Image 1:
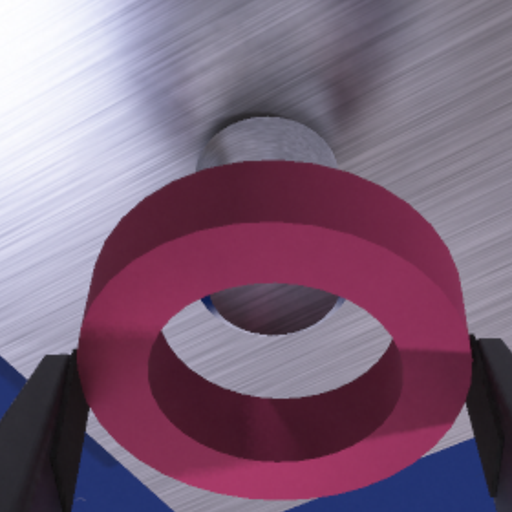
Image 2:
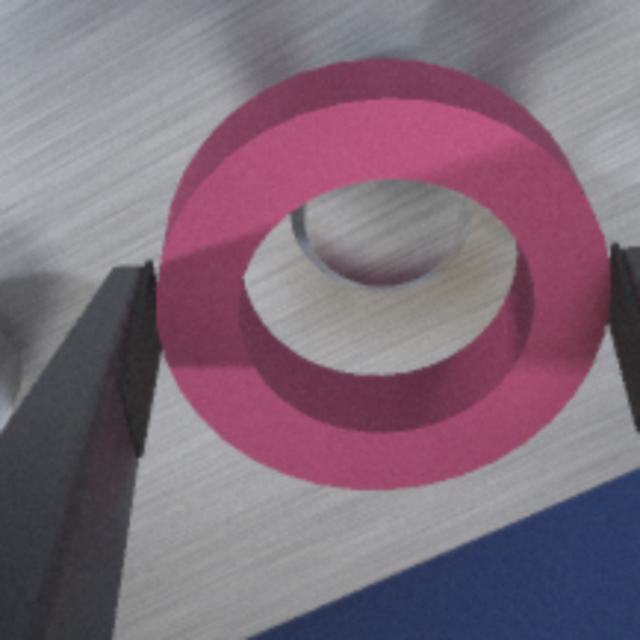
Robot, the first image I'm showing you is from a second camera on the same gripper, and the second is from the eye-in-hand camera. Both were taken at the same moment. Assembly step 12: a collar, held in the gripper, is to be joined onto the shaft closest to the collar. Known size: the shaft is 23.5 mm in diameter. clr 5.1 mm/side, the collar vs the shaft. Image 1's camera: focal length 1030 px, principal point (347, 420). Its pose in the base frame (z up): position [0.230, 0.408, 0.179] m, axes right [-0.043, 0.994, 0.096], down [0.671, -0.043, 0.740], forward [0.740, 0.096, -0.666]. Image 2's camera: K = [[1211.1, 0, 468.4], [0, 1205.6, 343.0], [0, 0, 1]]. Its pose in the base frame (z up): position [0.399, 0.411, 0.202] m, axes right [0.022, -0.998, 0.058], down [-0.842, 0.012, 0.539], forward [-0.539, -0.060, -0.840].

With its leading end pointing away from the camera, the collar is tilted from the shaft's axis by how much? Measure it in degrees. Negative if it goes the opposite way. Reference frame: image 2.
0
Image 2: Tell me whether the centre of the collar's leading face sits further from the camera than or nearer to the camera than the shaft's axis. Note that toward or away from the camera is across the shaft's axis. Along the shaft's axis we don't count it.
further
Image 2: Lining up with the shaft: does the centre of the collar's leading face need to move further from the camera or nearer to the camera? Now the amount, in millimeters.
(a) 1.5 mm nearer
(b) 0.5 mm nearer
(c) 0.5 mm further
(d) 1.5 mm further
a
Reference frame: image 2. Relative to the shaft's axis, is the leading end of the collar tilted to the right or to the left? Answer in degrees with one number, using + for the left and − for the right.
4
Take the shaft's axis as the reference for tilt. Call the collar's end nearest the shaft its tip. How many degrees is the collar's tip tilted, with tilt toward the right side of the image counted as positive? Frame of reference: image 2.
-4°
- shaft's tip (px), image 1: (275, 286)
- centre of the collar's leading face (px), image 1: (278, 316)
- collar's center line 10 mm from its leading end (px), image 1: (276, 366)
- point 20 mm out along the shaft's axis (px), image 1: (282, 384)
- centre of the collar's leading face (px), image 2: (381, 261)
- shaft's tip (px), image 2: (381, 220)
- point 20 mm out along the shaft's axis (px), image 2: (381, 300)
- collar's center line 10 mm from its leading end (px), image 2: (387, 302)
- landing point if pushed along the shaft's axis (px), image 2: (381, 231)
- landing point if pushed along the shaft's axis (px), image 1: (275, 278)
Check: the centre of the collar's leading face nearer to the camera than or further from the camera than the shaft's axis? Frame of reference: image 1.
nearer
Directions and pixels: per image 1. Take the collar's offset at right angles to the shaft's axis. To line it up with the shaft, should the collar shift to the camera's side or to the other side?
the other side
